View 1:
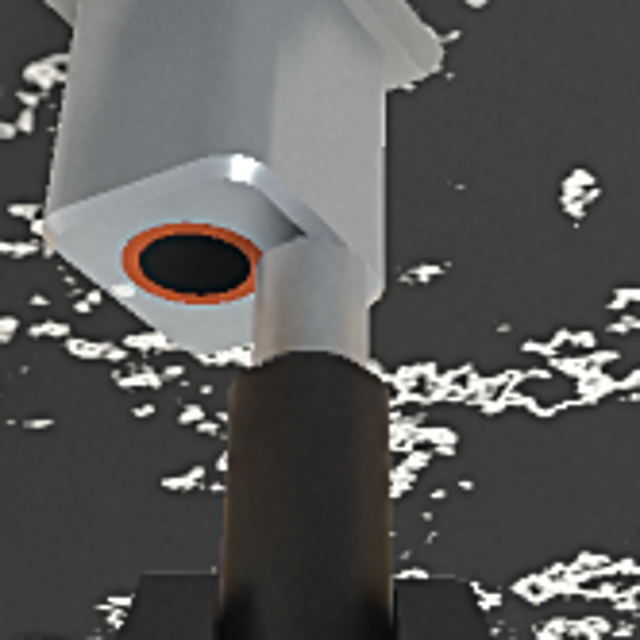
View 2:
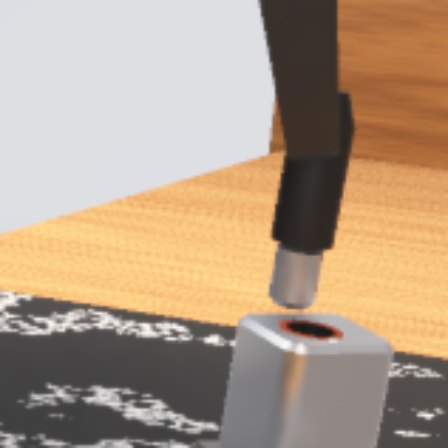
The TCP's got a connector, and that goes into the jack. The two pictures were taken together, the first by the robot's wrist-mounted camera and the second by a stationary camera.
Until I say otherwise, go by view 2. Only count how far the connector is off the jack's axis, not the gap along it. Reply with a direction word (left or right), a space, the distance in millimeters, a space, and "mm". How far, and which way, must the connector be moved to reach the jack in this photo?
right 5.2 mm
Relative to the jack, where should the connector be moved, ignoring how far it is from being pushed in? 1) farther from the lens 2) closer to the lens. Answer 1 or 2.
2
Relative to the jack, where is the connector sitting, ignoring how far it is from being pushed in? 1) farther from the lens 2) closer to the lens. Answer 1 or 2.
1
